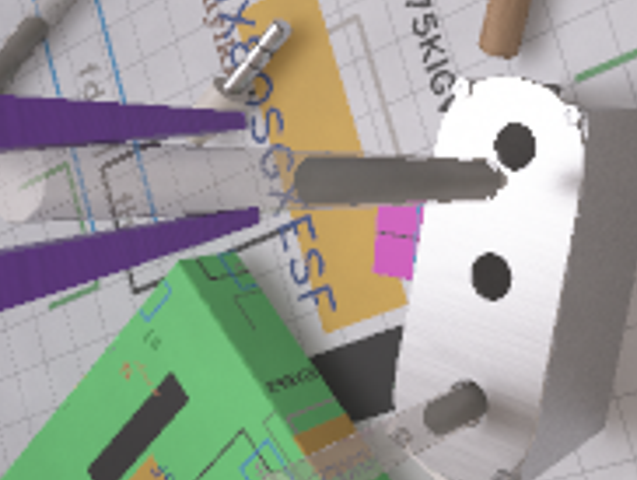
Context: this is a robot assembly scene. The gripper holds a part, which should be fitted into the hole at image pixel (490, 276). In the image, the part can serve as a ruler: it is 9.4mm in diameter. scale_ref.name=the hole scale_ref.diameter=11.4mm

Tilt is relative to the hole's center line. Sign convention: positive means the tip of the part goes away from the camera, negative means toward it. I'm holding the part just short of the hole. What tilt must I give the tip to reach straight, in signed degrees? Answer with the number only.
-2
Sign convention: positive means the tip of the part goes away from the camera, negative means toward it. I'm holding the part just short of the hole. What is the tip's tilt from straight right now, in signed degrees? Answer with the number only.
2
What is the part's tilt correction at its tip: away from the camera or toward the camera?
The tip needs 2° toward the camera.
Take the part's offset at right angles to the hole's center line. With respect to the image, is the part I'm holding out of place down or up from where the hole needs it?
up
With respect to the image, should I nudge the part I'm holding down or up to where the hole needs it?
down
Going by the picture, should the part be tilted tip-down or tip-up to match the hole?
tip-up
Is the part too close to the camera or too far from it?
Too close
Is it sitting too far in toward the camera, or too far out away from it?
Too far in toward the camera
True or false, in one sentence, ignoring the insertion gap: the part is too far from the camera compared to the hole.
False, it is not too far from the camera.
